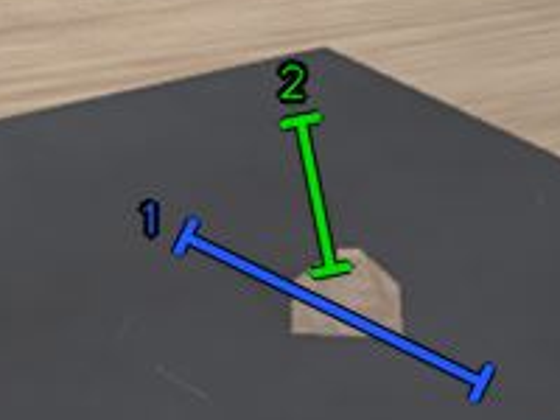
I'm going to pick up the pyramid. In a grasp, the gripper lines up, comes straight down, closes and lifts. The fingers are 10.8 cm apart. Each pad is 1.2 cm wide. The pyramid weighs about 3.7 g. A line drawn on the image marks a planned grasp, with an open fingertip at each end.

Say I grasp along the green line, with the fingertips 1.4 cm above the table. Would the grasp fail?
Yes.
